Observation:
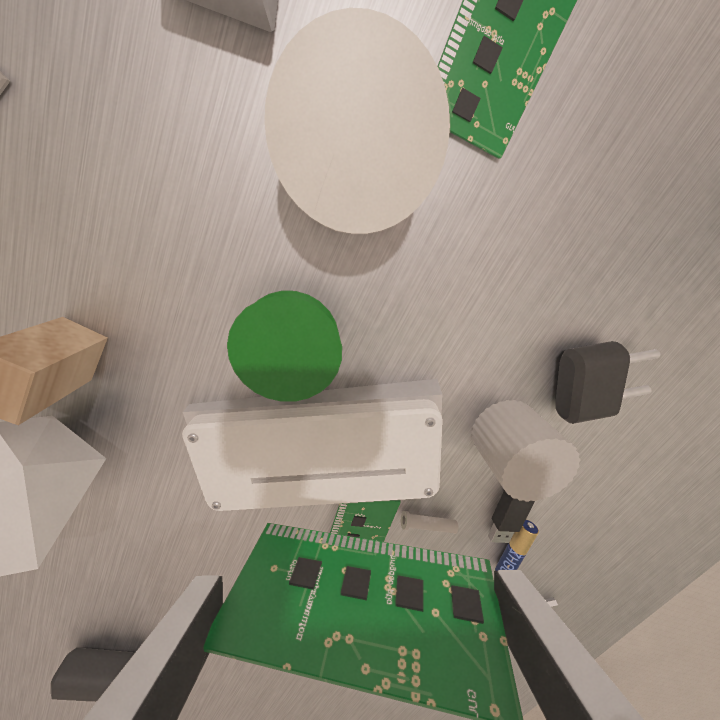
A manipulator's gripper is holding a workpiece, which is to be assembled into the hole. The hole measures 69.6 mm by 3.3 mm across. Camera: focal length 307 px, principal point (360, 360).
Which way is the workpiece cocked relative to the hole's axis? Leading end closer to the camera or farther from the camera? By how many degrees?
farther, 1°
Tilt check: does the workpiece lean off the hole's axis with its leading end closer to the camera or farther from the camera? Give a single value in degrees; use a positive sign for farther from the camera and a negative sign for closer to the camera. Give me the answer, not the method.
1
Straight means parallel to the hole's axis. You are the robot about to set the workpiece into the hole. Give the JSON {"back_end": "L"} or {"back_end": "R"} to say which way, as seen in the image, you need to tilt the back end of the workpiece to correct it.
{"back_end": "R"}
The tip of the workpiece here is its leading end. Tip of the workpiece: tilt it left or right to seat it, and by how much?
Left by 11°
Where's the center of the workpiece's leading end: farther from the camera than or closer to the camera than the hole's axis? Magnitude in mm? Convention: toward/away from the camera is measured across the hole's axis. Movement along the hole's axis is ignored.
closer, 14.7 mm
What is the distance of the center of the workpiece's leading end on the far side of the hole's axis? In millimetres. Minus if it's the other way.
-14.7
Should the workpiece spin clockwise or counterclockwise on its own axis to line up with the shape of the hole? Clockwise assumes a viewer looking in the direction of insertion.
counterclockwise
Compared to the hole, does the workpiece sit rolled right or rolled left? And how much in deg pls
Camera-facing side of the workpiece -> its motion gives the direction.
right, 4°
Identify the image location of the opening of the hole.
(328, 476)
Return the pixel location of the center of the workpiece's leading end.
(371, 541)
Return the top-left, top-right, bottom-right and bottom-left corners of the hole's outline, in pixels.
(250, 478), (405, 468), (405, 473), (251, 483)
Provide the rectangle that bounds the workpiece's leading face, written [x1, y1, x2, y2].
[271, 522, 484, 562]
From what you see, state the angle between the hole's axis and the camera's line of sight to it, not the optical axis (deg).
44°
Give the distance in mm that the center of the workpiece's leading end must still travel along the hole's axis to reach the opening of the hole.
41.7 mm
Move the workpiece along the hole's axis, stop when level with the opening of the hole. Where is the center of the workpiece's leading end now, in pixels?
(366, 450)
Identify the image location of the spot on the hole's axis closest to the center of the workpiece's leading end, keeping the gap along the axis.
(317, 571)
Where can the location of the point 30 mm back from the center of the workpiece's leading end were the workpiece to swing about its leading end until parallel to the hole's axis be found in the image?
(378, 671)
